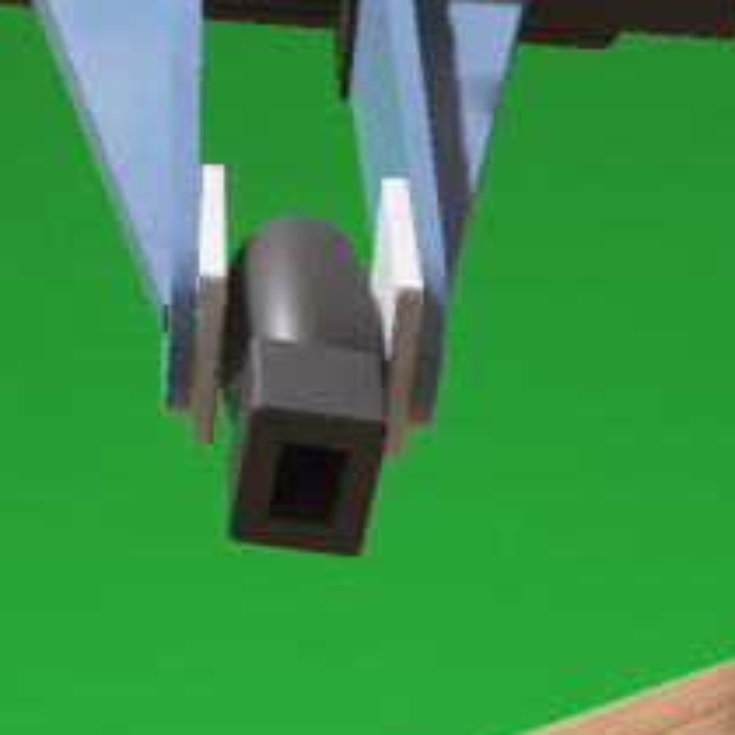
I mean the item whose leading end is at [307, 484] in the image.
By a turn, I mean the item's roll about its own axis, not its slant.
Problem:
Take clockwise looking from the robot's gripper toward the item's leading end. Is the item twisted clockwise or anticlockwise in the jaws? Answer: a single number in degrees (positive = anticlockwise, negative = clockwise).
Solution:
5
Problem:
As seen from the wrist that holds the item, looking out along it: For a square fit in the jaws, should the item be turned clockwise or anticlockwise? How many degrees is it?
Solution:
Clockwise, 5°
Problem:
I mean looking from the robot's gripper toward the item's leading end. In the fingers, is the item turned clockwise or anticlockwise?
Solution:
Anticlockwise
